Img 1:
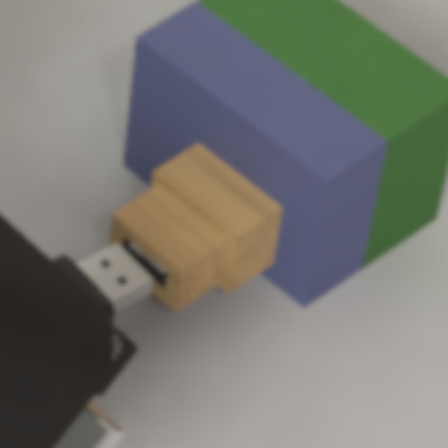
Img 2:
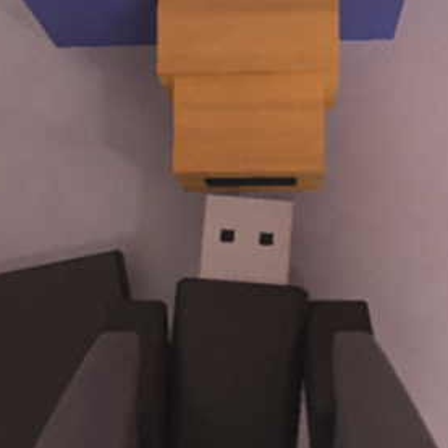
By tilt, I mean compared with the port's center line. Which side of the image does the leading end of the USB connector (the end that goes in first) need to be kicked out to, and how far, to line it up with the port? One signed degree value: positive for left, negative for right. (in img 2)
5°
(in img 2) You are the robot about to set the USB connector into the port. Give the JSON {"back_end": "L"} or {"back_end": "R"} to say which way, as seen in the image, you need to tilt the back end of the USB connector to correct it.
{"back_end": "R"}
